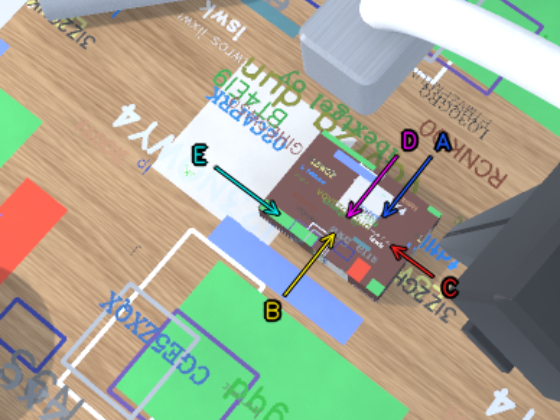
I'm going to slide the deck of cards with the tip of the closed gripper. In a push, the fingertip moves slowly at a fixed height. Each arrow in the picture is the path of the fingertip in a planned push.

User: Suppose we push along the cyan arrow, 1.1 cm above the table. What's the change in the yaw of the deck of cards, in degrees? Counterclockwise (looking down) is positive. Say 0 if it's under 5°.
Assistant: 8

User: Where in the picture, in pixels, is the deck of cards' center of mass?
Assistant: (349, 215)

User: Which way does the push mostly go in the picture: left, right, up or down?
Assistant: right

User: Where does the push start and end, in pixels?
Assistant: From (216, 167) to (277, 213)
